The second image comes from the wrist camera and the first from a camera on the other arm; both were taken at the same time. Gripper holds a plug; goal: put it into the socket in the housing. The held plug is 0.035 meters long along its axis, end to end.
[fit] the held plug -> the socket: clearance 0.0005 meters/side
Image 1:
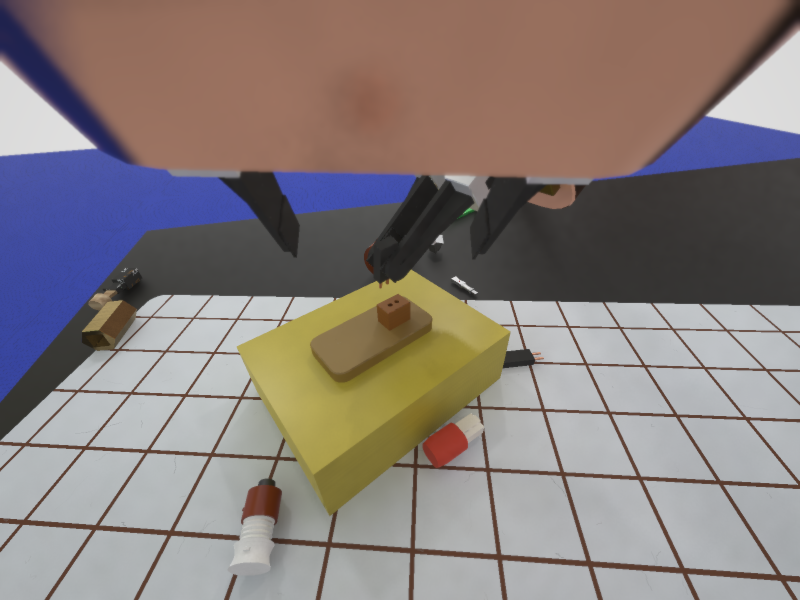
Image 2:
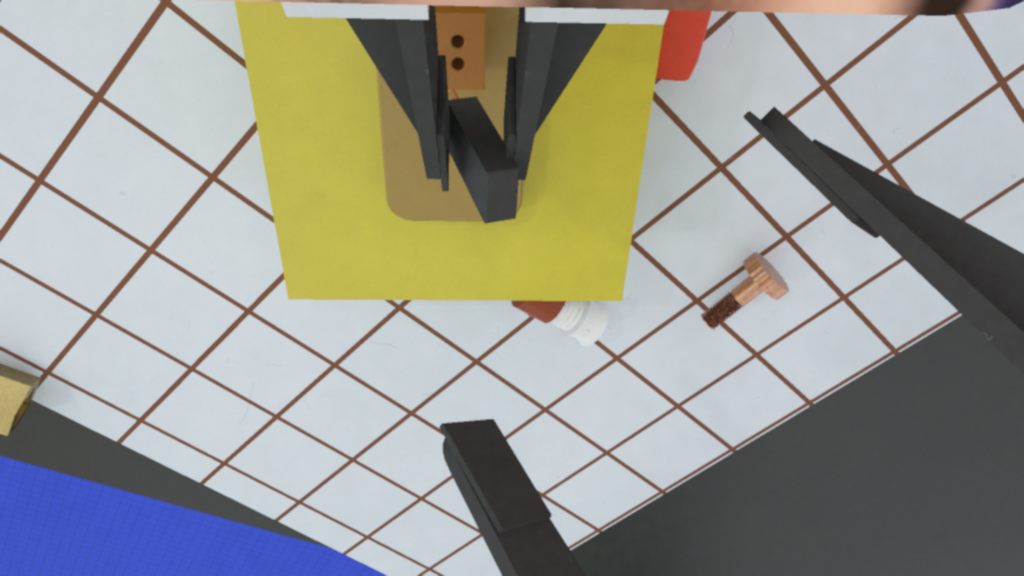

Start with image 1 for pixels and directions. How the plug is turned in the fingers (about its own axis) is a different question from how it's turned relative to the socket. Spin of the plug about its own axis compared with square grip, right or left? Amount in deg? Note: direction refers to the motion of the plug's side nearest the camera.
left, 1 degree

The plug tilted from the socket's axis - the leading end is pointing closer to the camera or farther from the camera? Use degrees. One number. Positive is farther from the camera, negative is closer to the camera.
17

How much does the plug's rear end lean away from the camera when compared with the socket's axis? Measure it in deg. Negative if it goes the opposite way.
-17

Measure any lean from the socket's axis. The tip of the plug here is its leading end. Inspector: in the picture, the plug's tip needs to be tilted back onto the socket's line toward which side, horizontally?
Right

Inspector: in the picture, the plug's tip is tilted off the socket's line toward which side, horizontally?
Left

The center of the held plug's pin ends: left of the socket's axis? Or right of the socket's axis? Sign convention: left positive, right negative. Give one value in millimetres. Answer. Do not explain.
5.0

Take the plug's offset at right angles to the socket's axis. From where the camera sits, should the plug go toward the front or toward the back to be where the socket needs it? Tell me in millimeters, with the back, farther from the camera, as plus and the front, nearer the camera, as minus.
+2.2 mm
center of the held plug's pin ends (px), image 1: (383, 285)
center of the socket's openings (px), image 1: (393, 303)
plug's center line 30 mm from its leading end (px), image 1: (385, 249)
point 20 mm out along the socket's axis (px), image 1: (391, 276)
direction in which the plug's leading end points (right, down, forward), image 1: [-0.07, 0.58, 0.81]
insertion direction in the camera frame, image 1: [0.03, 0.79, 0.61]
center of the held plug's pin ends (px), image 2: (451, 103)
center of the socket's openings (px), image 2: (457, 53)
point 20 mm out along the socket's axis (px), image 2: (455, 87)
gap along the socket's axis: 15.6 mm
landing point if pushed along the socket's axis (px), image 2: (453, 76)
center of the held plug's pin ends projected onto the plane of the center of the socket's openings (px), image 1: (385, 305)

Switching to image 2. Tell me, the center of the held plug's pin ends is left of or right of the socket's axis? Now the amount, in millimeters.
left, 0.7 mm

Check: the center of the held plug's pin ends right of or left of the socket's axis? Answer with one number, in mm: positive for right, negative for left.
-0.7

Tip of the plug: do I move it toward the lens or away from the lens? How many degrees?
Away from the lens, 5°

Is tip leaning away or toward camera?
toward
